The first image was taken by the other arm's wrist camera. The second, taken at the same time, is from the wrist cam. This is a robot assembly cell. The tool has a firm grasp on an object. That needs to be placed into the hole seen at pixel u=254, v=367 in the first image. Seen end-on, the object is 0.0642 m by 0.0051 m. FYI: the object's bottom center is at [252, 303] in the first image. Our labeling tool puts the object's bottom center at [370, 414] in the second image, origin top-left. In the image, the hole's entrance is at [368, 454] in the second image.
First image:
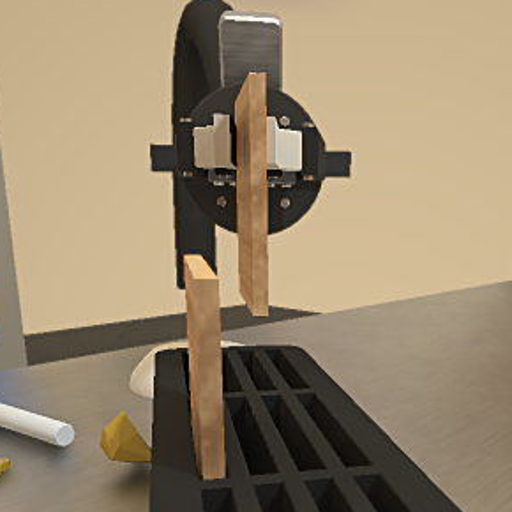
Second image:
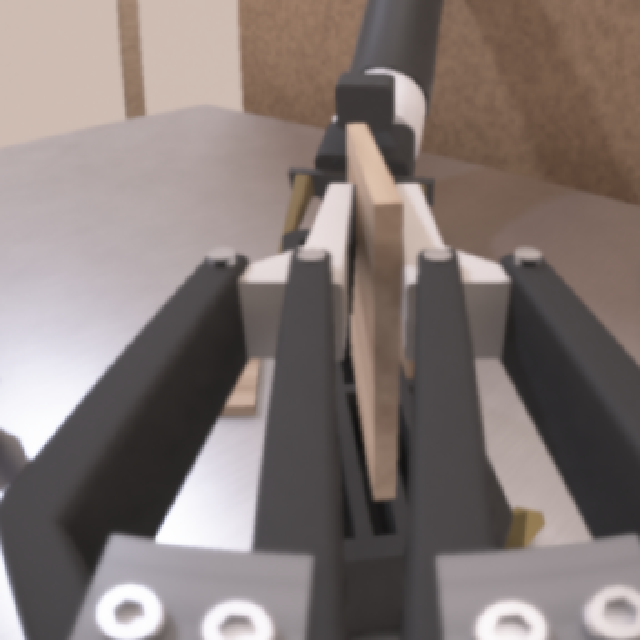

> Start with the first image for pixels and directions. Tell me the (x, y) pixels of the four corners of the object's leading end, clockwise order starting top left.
[239, 292], [251, 292], [268, 316], [253, 316]

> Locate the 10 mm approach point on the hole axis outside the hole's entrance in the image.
[254, 342]

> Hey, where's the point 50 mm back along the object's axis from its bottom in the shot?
[249, 165]

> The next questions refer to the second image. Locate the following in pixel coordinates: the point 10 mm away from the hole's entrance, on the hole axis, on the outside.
[368, 431]

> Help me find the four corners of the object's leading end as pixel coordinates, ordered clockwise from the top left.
[351, 351], [367, 350], [395, 498], [374, 500]

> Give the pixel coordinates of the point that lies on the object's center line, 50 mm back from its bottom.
[369, 255]

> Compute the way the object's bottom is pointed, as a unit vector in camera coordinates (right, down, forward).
[0.00, 0.94, 0.35]

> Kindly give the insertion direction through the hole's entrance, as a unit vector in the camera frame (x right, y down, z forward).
[0.00, 0.94, 0.35]

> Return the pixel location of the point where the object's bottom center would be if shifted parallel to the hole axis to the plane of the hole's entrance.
[370, 471]

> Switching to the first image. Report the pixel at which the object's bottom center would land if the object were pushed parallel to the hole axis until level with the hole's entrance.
[253, 363]

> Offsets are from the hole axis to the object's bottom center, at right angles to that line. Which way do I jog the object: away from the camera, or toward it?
toward

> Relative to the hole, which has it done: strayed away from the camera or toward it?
away

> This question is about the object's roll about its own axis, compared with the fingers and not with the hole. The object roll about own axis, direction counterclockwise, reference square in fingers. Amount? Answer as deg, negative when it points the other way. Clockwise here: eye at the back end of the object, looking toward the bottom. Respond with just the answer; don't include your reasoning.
7
